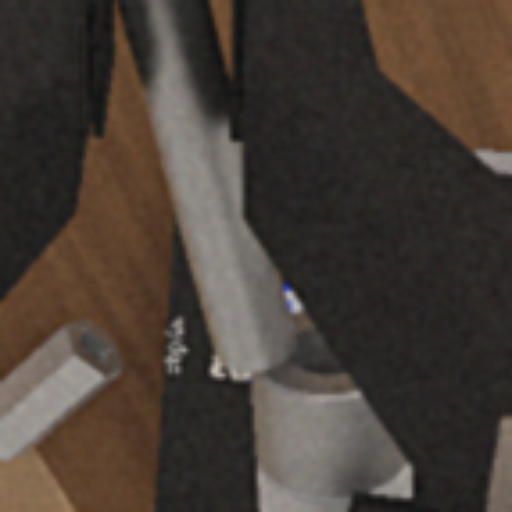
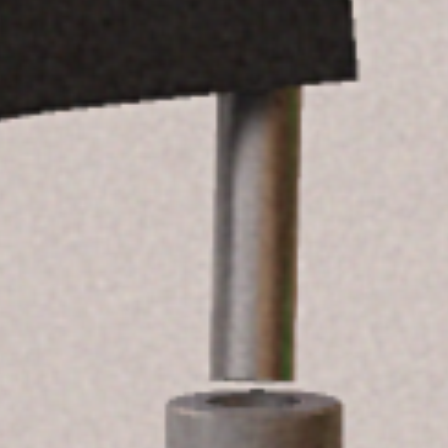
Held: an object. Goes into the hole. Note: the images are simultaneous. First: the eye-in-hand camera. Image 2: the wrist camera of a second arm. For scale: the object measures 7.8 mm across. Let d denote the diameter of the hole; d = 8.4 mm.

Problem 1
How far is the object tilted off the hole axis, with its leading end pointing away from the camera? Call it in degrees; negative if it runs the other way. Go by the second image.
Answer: -9
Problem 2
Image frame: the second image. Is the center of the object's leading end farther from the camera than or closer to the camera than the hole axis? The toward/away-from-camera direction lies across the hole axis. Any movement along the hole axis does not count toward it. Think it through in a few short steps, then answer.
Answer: The second image: leading end at (251, 381), hole at (253, 400)
The first image: leading end at (257, 348), hole at (330, 348)
Let g be the gap along the axis, d the offset away from the second image's camera, and s the offset to the right in the second image
s ≈ -0.2 mm
In the second image it looks 1.8 mm out along the axis: 0.99 g + 0.14 d = 1.8
In the first image it looks -6.9 mm across the axis (right is positive): -1.0 d - 0.05 s = -6.9
Solving: g = 0.8 mm, d = 6.9 mm
Answer: Farther
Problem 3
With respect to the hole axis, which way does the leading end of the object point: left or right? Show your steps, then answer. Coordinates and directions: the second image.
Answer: Leading end at (251, 381)
20 mm back along its center line: (257, 159)
If it were straight, that would be at (250, 156)
The difference has a component of 6.9 px right
At about 11.09 px/mm, that's 6.9 / 11.09 = 0.6 mm
Its rear end leans asin(0.6 / 20) = 2° that way, so its leading end points left
Answer: Left
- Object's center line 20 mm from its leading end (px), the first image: (209, 173)
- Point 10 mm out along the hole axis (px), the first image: (327, 264)
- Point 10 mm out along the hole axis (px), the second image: (253, 284)
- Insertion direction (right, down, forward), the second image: [0.00, 0.99, 0.12]
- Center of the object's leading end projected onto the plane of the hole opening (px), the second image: (251, 390)
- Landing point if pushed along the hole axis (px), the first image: (257, 354)
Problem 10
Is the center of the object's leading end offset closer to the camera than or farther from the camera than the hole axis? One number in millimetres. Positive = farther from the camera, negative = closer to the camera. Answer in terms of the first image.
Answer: -0.4
